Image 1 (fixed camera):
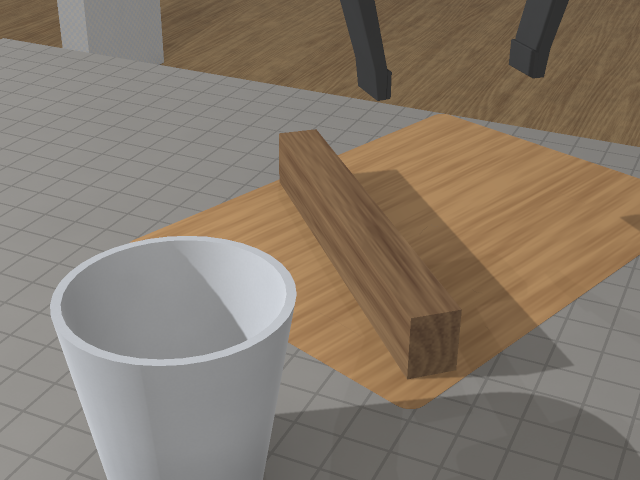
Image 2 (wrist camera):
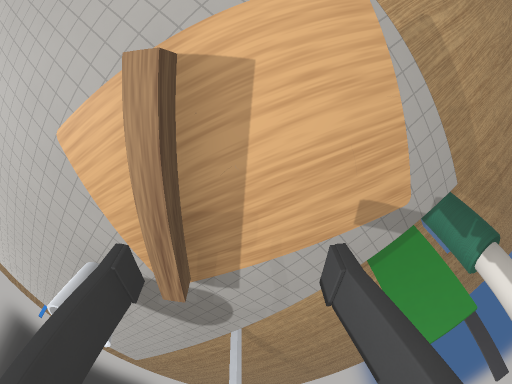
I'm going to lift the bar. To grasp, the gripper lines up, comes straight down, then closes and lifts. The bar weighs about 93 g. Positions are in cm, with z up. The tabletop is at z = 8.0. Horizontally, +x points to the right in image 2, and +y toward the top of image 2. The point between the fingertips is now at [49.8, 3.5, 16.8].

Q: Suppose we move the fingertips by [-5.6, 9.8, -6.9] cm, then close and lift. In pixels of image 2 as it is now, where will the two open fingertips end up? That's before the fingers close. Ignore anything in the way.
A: [88, 61] and [203, 35]

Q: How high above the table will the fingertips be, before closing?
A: 1.9 cm

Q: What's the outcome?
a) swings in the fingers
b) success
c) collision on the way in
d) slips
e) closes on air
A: b
